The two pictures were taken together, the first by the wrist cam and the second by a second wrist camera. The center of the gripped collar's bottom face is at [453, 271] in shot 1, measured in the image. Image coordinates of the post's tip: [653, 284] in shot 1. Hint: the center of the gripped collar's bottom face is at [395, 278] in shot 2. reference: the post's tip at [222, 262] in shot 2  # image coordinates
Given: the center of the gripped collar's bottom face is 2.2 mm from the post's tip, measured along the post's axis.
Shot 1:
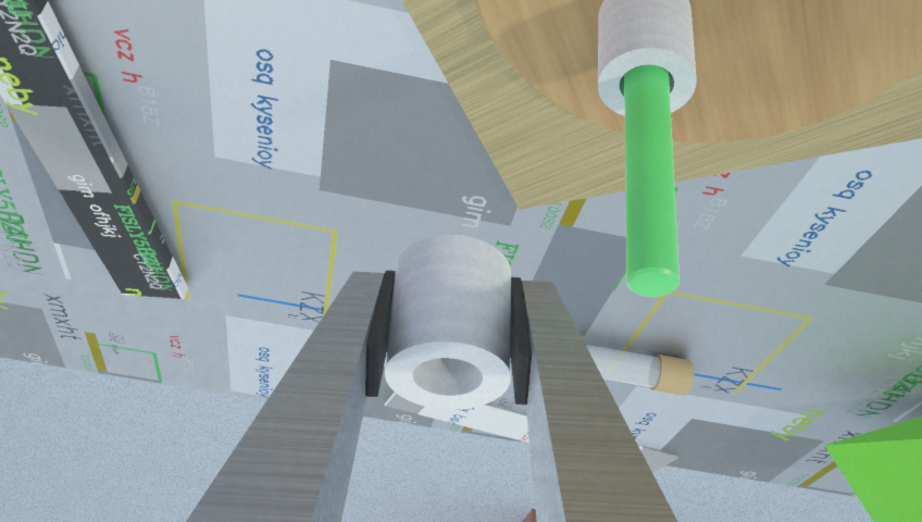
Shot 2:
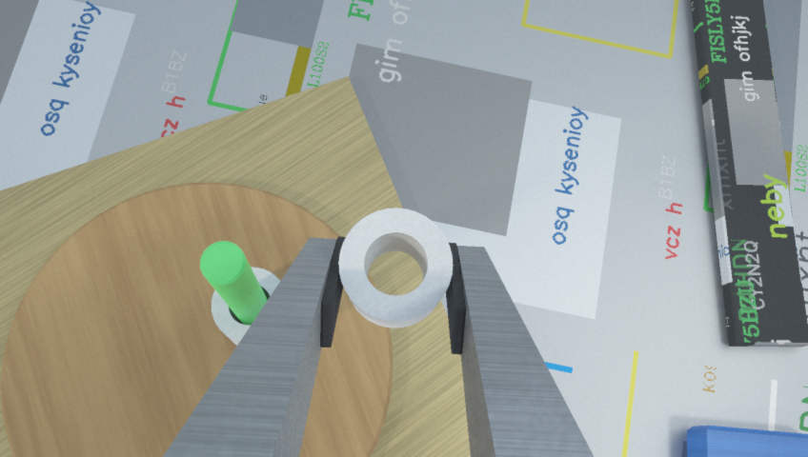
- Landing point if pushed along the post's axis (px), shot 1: [454, 260]

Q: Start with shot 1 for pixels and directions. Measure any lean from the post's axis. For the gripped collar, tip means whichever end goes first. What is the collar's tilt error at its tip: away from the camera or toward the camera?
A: The tip is off by 5° away from the camera.

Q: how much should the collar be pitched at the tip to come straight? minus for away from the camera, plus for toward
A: +5°
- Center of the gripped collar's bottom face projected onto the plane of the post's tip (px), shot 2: [394, 280]

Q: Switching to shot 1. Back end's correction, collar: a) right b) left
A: b

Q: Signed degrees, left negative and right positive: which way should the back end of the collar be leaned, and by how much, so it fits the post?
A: -4°

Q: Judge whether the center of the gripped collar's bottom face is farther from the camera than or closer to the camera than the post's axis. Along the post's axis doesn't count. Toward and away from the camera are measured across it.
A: Closer

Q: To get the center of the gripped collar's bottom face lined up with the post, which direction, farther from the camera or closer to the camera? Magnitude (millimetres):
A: 5 mm farther
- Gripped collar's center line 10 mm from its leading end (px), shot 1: [450, 322]
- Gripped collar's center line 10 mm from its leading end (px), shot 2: [395, 271]
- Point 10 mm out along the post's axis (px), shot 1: [654, 338]
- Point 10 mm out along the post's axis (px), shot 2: [214, 249]
